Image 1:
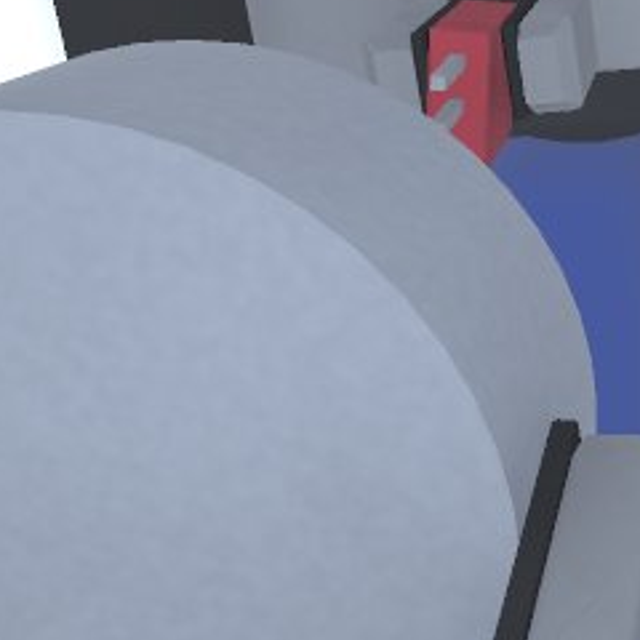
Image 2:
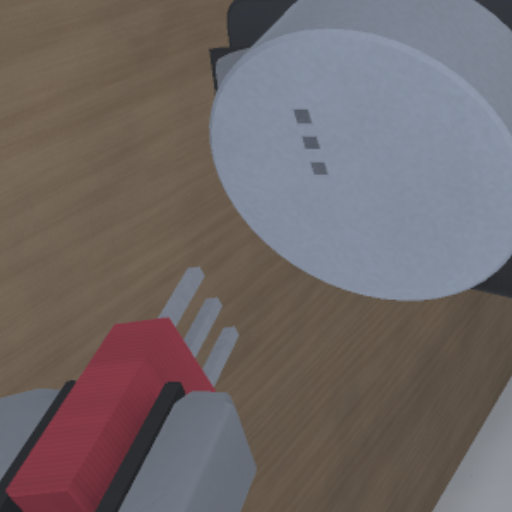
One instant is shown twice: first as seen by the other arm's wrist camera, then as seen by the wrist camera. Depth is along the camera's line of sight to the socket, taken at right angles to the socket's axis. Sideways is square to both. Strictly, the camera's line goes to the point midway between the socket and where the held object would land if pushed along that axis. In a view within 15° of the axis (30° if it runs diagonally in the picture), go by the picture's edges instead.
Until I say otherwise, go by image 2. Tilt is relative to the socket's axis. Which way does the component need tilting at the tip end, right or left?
Right
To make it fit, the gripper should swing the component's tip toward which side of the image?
Right
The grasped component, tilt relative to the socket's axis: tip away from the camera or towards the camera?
away
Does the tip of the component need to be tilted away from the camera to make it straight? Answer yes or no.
no
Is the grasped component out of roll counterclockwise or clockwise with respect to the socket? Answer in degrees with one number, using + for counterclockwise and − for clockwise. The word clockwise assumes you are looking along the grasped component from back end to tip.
6
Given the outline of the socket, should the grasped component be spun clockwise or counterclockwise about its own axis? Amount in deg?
6 degrees clockwise
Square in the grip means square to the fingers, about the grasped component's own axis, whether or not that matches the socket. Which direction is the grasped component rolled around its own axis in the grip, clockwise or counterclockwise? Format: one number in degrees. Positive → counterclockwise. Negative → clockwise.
11
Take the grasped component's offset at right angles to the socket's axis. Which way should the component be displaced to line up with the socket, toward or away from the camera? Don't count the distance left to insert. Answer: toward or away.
away
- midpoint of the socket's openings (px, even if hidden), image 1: (335, 302)
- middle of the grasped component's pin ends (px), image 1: (436, 131)
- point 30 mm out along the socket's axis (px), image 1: (494, 155)
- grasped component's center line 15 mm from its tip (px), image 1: (471, 86)
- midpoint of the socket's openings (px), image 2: (310, 143)
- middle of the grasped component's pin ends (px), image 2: (214, 302)
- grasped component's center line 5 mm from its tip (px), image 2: (192, 343)
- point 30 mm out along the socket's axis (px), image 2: (176, 326)
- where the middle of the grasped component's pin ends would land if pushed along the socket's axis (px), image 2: (336, 128)
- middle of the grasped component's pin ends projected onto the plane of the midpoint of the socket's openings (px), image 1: (259, 264)
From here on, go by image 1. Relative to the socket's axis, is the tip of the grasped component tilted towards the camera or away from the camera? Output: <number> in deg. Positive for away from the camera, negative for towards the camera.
-5
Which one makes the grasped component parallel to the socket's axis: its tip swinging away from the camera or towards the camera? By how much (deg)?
5 degrees away
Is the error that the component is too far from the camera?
Yes
